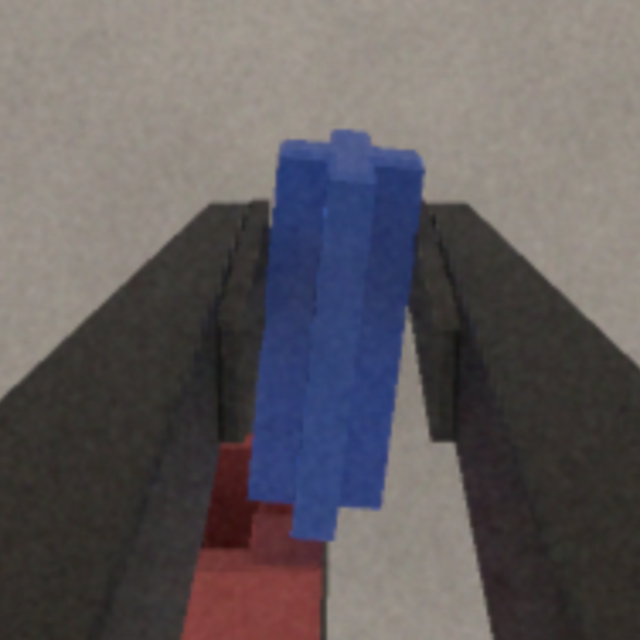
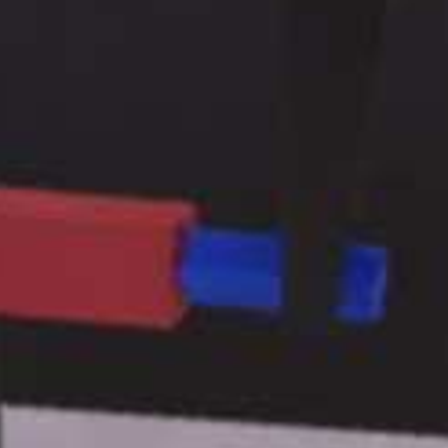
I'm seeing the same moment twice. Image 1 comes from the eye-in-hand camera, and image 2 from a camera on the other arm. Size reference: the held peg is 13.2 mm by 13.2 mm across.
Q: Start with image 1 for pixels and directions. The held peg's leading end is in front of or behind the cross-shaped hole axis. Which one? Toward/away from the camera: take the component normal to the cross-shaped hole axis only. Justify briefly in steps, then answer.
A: Image 1: leading end at [314, 495], cross-shaped hole at [228, 492]
Image 2: leading end at [188, 264], cross-shaped hole at [184, 265]
Let g be the gap along the axis, d the offset away from image 1's camera, and s the offset to the right in image 1
s ≈ 8.9 mm
In image 1 it looks -0.7 mm out along the axis: 0.77 g + 0.63 d - 0.04 s = -0.7
In image 2 it looks -0.1 mm across the axis (down is positive): 0.93 d + 0.37 s = -0.1
Solving: g = 2.5 mm, d = -3.6 mm
=> In front
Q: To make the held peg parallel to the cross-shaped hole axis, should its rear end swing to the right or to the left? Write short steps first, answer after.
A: Leading end at [314, 495]
30 mm back along its center line: [344, 219]
If it were straight, that would be at [324, 219]
The difference has a component of 20.0 px to the right
At about 10.73 px/mm, that's 20.0 / 10.73 = 1.9 mm
Its rear end leans asin(1.9 / 30) = 4° that way, so its leading end points to the left
=> Left
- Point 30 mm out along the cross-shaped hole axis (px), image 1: [230, 227]
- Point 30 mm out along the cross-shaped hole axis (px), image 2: [337, 278]
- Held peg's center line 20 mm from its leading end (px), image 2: [292, 275]
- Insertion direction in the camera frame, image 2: [-1.00, -0.09, 0.04]
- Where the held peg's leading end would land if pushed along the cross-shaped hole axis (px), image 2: [175, 263]
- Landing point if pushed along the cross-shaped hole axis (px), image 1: [313, 516]
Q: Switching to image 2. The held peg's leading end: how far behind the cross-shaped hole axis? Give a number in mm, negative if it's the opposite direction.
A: -9.6
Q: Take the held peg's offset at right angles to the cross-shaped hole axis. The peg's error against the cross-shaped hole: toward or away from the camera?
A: Toward
